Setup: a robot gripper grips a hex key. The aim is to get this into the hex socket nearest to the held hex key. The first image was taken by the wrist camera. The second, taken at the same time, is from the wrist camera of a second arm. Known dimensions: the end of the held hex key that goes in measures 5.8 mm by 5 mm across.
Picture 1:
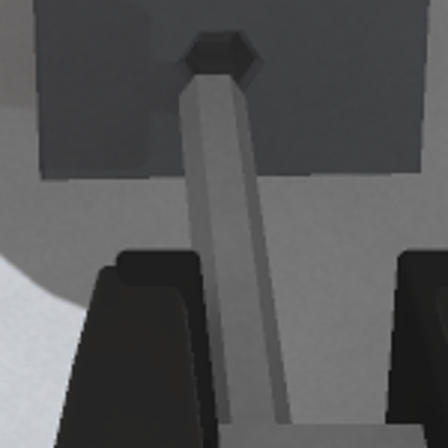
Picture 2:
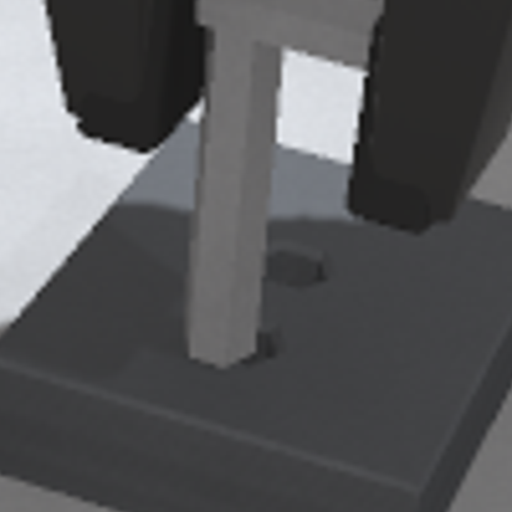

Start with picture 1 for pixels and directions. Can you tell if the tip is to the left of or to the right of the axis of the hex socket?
Left
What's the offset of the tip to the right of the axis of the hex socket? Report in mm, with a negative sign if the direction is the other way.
-1.1
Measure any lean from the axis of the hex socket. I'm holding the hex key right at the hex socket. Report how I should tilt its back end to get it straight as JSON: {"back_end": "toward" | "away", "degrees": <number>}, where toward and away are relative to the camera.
{"back_end": "toward", "degrees": 9}
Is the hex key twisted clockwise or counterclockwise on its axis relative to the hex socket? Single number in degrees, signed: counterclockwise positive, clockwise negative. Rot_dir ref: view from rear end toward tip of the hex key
-1
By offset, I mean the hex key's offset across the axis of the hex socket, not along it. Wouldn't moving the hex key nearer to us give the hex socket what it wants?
Yes
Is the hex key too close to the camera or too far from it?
Too far
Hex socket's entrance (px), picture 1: [220, 64]
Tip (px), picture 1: [211, 93]
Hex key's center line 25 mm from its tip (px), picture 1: [243, 378]
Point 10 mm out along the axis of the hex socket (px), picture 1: [232, 144]
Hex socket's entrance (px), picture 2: [239, 337]
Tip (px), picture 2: [218, 345]
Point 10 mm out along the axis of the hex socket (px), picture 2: [256, 221]
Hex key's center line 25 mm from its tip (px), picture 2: [243, 71]
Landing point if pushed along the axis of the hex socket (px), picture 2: [218, 351]
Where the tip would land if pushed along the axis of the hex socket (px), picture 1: [210, 89]
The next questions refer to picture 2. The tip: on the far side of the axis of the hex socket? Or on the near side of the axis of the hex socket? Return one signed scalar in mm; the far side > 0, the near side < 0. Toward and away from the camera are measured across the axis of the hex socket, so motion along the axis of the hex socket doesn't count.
-2.3
